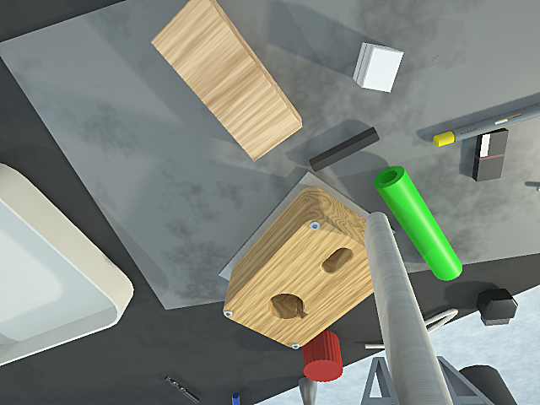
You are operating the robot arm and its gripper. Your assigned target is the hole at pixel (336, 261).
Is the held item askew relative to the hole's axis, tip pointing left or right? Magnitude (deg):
4 degrees right

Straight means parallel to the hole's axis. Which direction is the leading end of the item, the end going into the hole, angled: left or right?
right

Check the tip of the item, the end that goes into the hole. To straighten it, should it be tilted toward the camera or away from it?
Toward the camera

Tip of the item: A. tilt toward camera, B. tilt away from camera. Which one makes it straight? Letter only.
A

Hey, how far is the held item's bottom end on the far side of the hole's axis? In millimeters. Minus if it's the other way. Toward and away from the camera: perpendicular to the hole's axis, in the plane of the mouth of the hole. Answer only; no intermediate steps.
-21.5

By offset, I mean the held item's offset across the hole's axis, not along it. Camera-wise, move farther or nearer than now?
Farther

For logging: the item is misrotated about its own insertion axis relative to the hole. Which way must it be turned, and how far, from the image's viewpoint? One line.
clockwise 37 degrees
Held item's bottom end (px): (375, 229)
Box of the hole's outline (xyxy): [321, 248, 352, 273]
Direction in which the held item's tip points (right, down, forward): [0.15, -0.45, 0.88]
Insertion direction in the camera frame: [0.04, -0.53, 0.85]
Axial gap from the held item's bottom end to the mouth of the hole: 5.3 mm
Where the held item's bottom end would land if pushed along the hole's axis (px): (373, 224)
